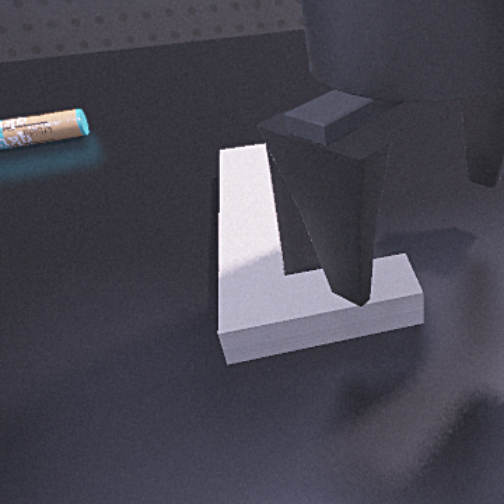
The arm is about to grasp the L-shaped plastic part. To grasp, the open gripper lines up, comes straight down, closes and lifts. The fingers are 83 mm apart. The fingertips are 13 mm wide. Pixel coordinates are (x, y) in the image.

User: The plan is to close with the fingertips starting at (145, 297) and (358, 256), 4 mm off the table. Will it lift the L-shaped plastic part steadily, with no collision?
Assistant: Yes.
